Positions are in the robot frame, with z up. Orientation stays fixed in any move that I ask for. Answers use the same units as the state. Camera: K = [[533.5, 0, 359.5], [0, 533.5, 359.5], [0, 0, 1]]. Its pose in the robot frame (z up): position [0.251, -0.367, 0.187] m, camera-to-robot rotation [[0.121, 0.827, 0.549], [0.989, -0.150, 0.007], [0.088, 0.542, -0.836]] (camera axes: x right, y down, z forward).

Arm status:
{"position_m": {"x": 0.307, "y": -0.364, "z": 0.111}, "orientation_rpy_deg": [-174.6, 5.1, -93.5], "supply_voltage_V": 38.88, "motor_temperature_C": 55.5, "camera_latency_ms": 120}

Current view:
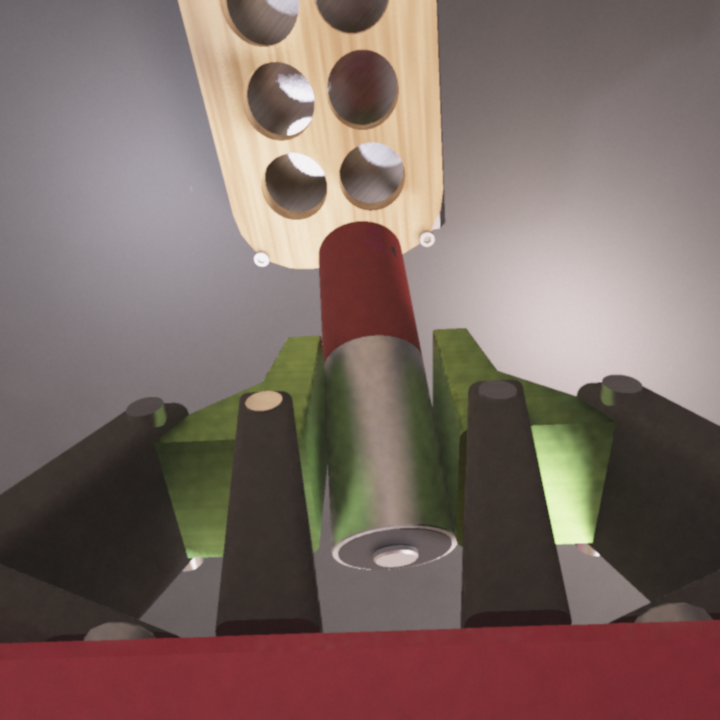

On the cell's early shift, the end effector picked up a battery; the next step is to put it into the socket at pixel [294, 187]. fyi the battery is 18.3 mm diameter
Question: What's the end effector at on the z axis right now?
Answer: 0.111

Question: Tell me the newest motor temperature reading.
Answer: 55.5 C
